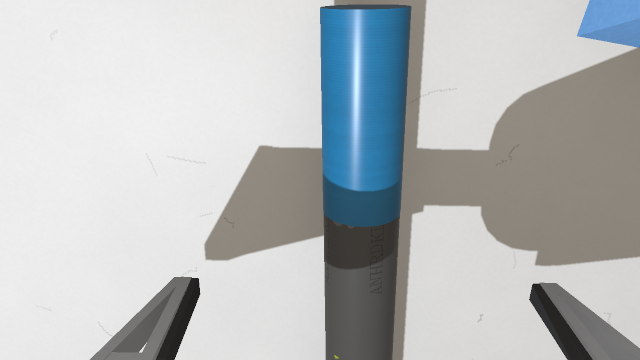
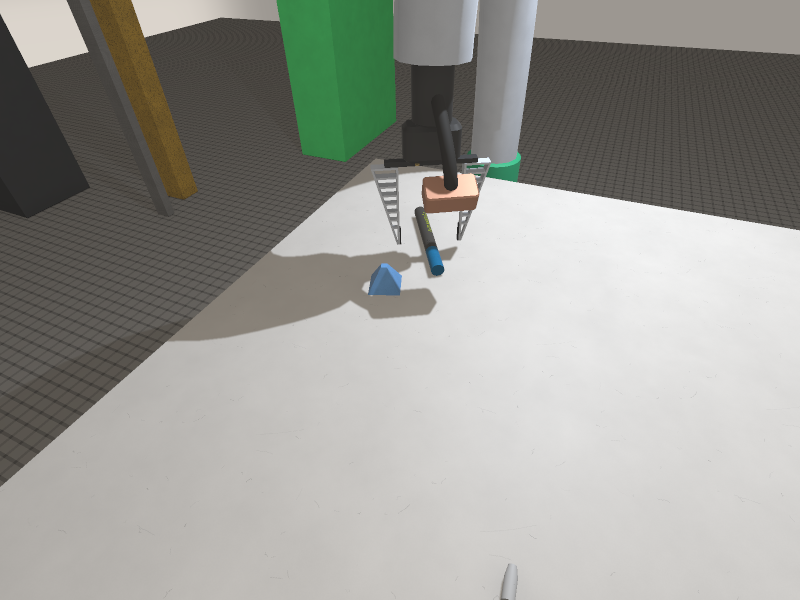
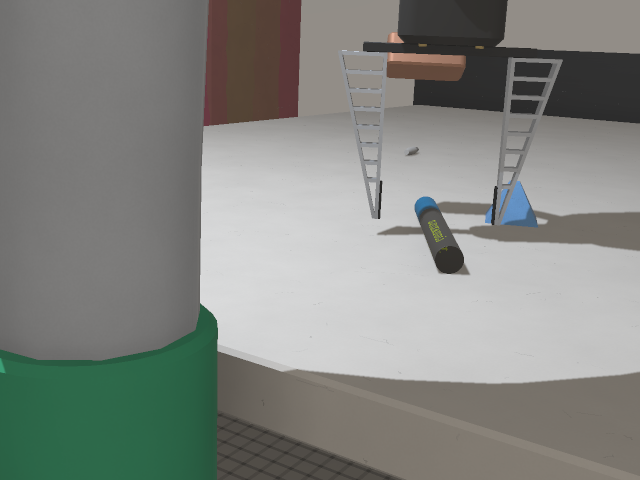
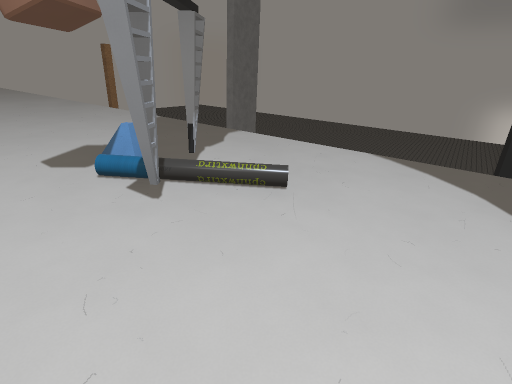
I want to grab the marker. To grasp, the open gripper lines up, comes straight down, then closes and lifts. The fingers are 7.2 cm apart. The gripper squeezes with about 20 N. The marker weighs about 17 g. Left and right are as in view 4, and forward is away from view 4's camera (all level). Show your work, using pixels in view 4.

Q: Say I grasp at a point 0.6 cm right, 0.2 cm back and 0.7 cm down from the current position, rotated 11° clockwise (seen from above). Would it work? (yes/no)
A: Open fingertips: [157, 192] and [205, 162]
Their height above the table: 0.4 cm
Way in: clear.
The fingers overlap it by 1.2 cm from their tips.
Width at the pads: 1.6 cm
Once gripped, the pads press on it about 10° from head-on.
Weight: about 17 g
Center of mass: [192, 170], 0.5 cm horizontally from the middle of where it's gripped
The pads can hold that.
Answer: yes
